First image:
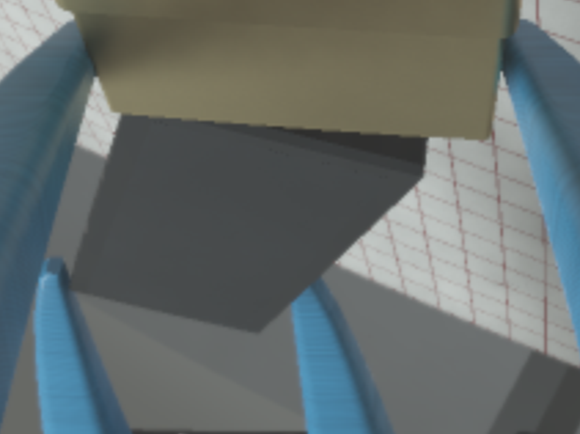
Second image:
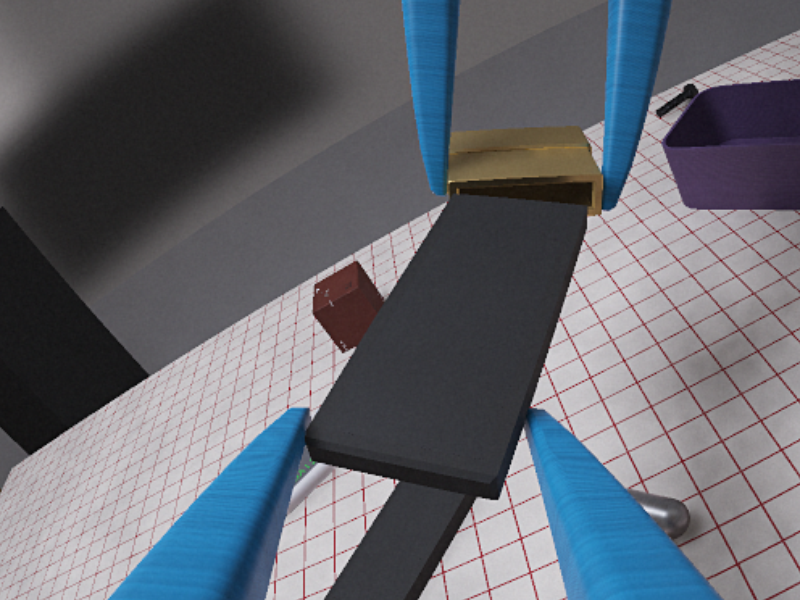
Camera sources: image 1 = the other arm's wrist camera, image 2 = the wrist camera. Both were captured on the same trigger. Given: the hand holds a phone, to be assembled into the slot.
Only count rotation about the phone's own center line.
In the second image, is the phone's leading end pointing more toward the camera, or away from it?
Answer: Away
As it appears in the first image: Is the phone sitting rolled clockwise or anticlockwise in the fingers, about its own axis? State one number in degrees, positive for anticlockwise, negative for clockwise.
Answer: -8
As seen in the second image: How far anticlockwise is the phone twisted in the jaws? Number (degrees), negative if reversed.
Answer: 8
